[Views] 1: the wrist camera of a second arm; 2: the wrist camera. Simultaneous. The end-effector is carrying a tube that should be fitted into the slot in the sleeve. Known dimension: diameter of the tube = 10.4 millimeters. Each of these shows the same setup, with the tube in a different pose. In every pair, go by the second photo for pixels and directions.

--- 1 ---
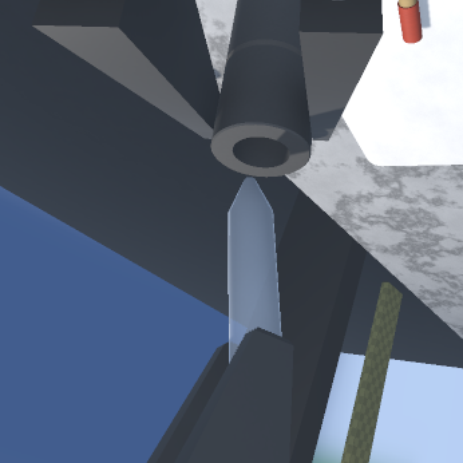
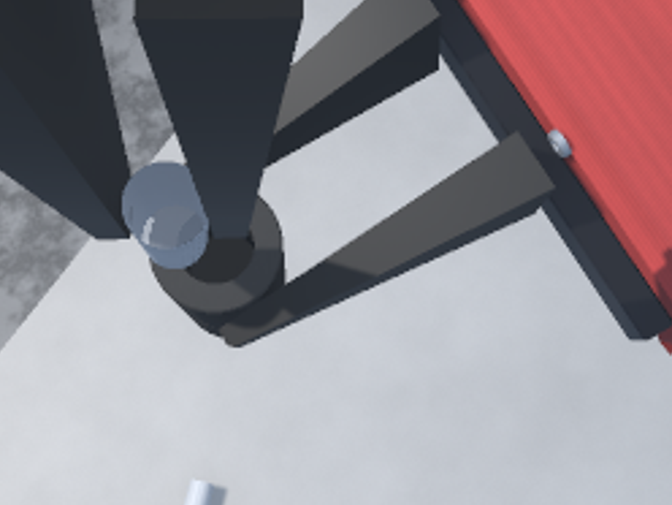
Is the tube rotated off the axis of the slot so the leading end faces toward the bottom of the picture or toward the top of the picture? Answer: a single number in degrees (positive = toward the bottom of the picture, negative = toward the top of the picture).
-6
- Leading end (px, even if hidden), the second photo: (176, 242)
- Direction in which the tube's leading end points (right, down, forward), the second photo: [-0.11, 0.10, 0.99]

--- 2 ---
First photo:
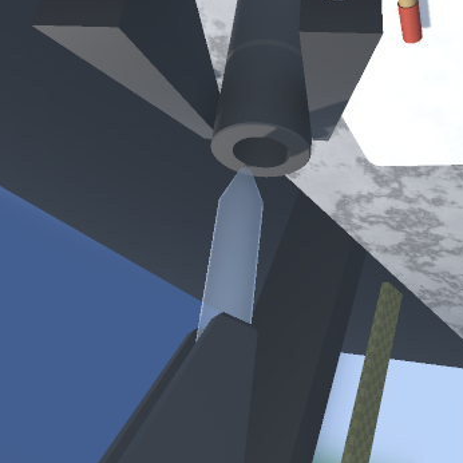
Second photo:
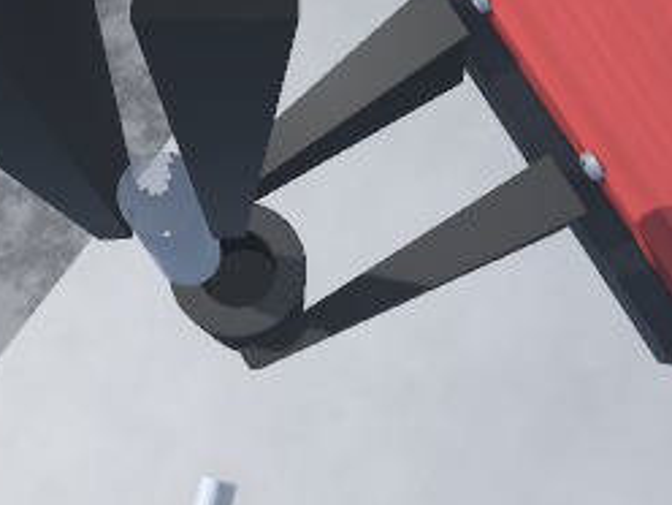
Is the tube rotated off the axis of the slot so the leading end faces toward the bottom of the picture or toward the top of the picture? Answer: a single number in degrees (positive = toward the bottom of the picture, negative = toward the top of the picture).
+1
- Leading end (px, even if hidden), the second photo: (192, 263)
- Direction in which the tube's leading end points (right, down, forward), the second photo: [-0.04, 0.19, 0.98]

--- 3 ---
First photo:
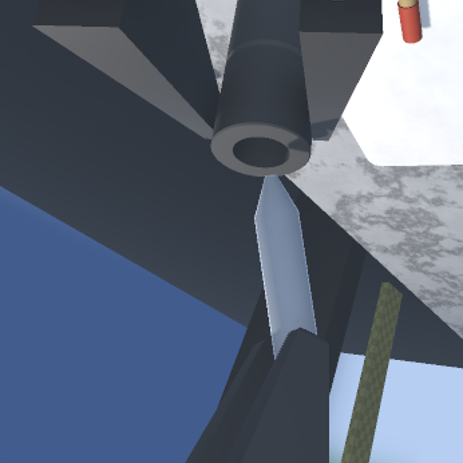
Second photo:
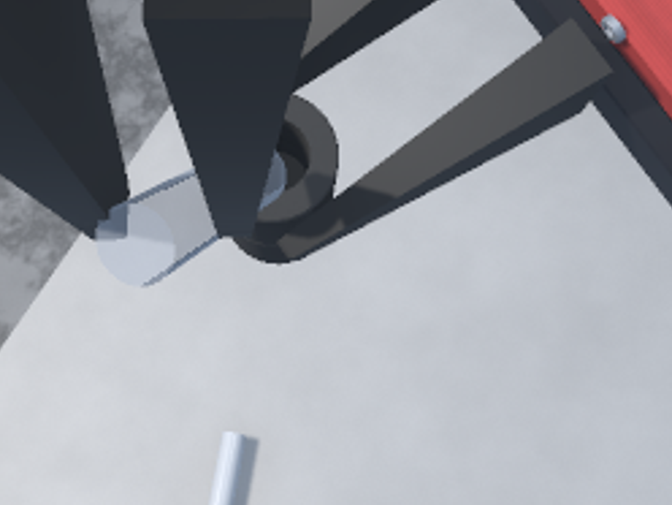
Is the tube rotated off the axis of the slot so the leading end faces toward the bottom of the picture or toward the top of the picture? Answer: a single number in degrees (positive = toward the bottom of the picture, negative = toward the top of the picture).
-24
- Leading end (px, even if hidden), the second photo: (274, 162)
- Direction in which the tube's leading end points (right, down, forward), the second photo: [0.29, -0.25, 0.92]

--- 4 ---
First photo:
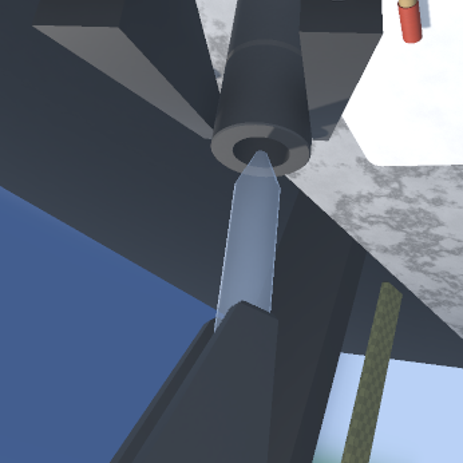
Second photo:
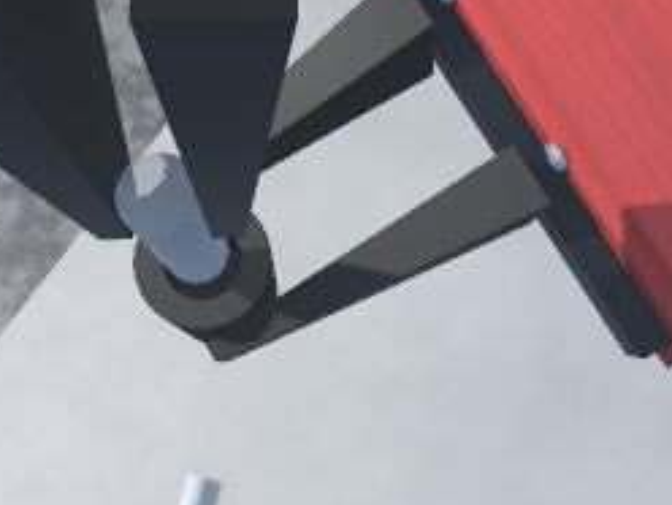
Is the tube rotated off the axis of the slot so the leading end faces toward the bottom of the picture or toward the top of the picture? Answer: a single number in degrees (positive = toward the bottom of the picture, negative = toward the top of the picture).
0
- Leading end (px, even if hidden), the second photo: (202, 259)
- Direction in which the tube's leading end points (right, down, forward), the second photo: [-0.01, 0.18, 0.98]

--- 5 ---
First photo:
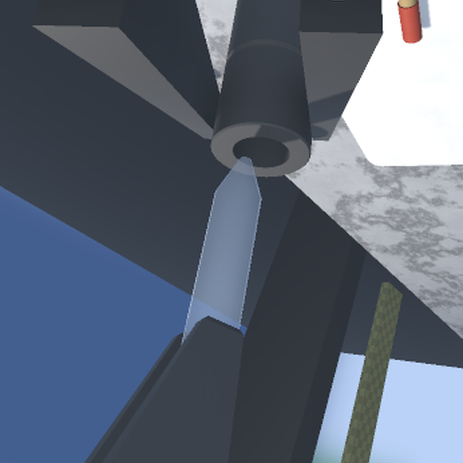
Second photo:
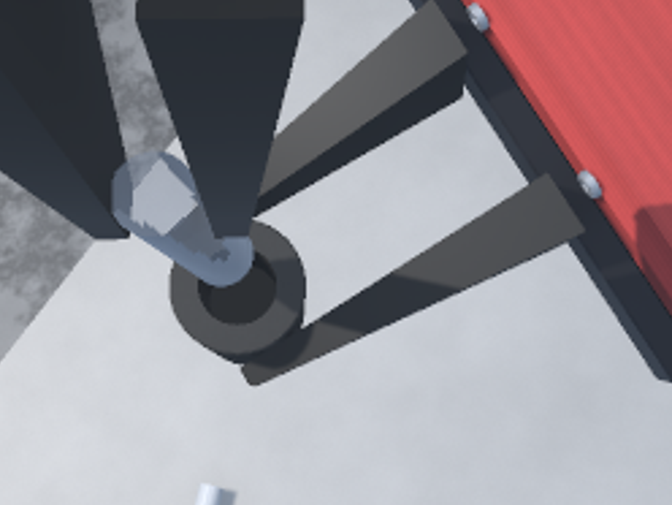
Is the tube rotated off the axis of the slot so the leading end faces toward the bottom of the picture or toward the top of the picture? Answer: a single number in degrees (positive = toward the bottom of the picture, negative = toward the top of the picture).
+1
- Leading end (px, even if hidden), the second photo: (232, 263)
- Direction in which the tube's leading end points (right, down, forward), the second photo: [0.11, 0.19, 0.98]
